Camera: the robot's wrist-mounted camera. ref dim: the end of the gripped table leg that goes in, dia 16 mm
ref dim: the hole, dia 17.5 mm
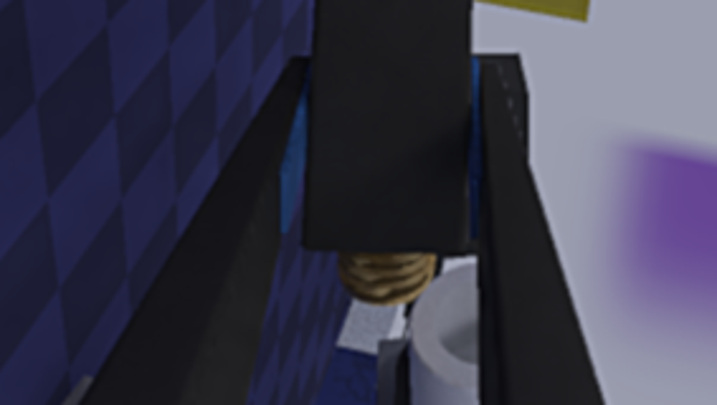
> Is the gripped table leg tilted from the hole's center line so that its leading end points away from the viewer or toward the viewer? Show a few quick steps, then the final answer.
Leading end at (386, 272)
30 mm back along its center line: (392, 113)
If it were straight, that would be at (377, 120)
The difference has a component of 6.9 px away from the viewer
At about 4.15 px/mm, that's 6.9 / 4.15 = 1.7 mm
Its back end leans asin(1.7 / 30) = 3° that way, so its leading end points toward the viewer
Answer: Toward

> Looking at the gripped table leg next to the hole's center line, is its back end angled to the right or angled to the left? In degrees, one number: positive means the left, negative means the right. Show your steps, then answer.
Leading end at (386, 272)
30 mm back along its center line: (392, 113)
If it were straight, that would be at (377, 120)
The difference has a component of 14.1 px to the right
At about 6.58 px/mm, that's 14.1 / 6.58 = 2.1 mm
Its back end leans asin(2.1 / 30) = 4° that way, so its leading end points to the left
Answer: -4

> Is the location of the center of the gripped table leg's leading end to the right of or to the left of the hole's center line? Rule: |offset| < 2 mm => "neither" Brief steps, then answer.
Leading end at (386, 272), hole at (486, 320)
Gap along the axis ≈ 10.3 mm
Pushed straight in, it lands at (388, 320)
Its miss has a component of 98.2 px to the left
Scale that way ≈ 6.01 px/mm
Offset = 98.2 / 6.01 = 16.3 mm
Answer: Left

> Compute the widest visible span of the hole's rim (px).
104 px

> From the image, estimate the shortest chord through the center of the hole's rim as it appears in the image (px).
86 px

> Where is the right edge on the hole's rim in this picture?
(538, 316)

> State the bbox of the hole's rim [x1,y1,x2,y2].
[434, 279, 538, 365]

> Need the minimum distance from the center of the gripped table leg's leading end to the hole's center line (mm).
16.4 mm
